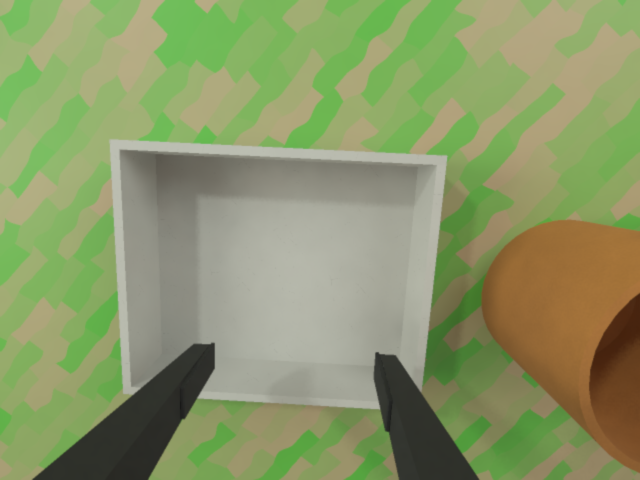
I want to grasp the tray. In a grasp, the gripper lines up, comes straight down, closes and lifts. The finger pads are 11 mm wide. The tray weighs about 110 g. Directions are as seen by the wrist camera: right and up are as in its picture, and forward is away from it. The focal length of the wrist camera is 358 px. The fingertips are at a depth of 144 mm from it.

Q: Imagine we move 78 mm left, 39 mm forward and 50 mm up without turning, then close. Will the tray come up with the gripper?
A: Yes

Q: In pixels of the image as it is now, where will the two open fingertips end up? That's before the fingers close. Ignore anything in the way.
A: (84, 234) and (208, 240)

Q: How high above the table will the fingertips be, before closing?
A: 15 mm
